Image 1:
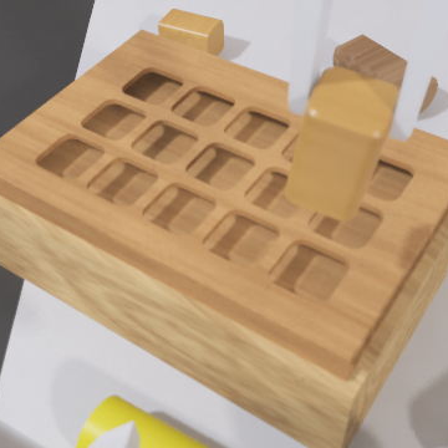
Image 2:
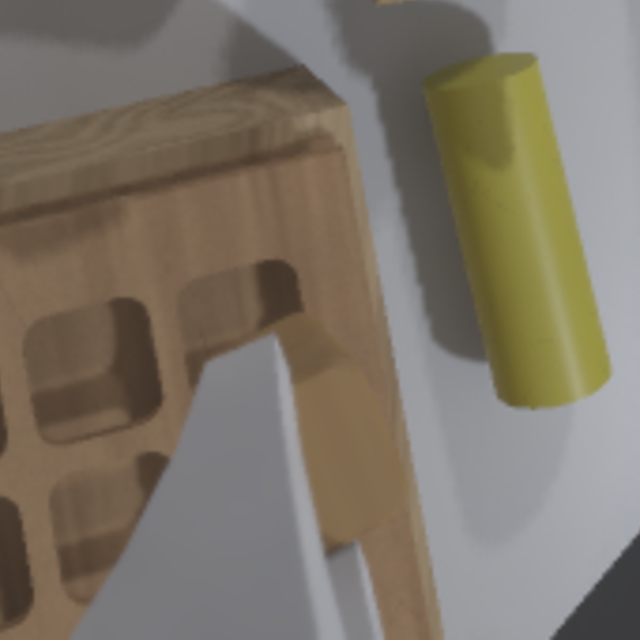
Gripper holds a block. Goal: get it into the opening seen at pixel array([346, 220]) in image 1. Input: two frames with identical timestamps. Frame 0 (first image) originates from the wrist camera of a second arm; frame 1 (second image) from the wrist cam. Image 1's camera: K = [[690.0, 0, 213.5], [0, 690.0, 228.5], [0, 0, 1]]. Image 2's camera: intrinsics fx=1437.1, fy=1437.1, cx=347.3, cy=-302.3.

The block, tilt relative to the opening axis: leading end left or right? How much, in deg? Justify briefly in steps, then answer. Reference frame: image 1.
Leading end at (326, 188)
20 mm back along its center line: (351, 111)
If it were straight, that would be at (336, 104)
The difference has a component of 16.1 px right
At about 5.99 px/mm, that's 16.1 / 5.99 = 2.7 mm
Its tail end leans asin(2.7 / 20) = 8° that way, so its leading end points left
Final answer: Left, 8°

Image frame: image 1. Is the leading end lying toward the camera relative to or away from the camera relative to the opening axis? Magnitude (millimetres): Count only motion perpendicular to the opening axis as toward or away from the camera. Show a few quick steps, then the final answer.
Image 1: leading end at (326, 188), opening at (346, 220)
Image 2: leading end at (278, 401), opening at (93, 371)
Let g be the gap along the axis, d the offset away from image 1's camera, and s the offset to the right in image 1
s ≈ -5.0 mm
In image 1 it looks 5.5 mm out along the axis: 0.68 g + 0.73 d + 0.02 s = 5.5
In image 2 it looks 17.8 mm across the axis (right is positive): -0.89 d - 0.45 s = 17.8
Solving: g = 27.0 mm, d = -17.5 mm
Final answer: Toward, 17.5 mm

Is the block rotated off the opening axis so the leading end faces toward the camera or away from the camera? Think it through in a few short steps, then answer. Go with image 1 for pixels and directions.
If it were straight, the block would be seen about 45° from end-on
It's seen about 43° from end-on
Its tail end leans 45 - 43 = 2° toward the camera, so its leading end points away from the camera
Final answer: Away

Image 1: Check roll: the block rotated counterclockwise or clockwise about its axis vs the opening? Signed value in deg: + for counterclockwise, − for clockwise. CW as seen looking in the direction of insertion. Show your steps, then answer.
Across its leading end, its midline runs from (295, 177) to (358, 199)
Matched to the opening, that would run from (297, 172) to (355, 204)
So it's rolled about 12° counterclockwise
Final answer: 12

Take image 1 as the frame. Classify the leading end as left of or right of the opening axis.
Left
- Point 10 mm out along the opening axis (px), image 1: (350, 190)
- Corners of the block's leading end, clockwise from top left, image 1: (305, 155), (366, 177), (349, 223), (284, 200)
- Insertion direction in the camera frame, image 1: [0.04, 0.67, 0.75]
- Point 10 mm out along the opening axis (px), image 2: (95, 404)
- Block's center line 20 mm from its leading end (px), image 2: (307, 456)
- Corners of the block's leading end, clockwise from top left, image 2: (194, 370), (310, 310), (361, 433), (244, 496)
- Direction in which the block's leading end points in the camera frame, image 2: [-0.17, 0.23, 0.96]
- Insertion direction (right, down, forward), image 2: [-0.20, 0.09, 0.97]
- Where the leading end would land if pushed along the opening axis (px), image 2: (242, 314)
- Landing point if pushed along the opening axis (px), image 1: (316, 274)
